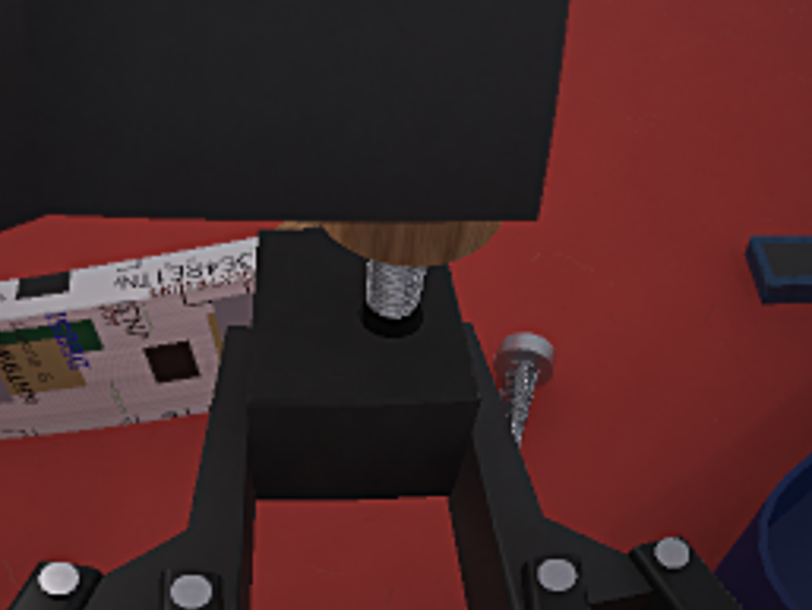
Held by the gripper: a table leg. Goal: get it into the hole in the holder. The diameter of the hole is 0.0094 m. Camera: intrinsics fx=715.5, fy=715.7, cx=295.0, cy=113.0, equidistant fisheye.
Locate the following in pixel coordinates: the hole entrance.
(391, 314)
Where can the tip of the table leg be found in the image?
(392, 297)
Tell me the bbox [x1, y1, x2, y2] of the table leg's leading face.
[366, 275, 418, 319]
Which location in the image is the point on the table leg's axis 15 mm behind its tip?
(402, 231)
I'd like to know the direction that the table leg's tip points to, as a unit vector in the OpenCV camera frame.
[0.02, 0.76, 0.65]
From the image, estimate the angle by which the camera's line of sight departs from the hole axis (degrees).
44.4 deg
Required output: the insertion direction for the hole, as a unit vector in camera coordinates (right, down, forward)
[0.00, 0.87, 0.50]
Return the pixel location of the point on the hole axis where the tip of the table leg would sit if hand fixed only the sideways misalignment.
(392, 304)
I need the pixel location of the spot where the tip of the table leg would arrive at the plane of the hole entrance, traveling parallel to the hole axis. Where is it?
(391, 306)
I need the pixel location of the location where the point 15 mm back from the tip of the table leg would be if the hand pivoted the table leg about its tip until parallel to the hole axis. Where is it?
(401, 215)
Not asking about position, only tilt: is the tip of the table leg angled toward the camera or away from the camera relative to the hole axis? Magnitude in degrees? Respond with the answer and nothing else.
away, 10.9 deg
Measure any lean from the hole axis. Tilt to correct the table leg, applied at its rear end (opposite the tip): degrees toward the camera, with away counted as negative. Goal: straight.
-10.9°
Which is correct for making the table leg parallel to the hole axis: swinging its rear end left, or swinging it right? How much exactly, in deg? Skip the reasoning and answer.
left, 1.0 deg
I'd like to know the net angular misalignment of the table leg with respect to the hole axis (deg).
11.0 deg
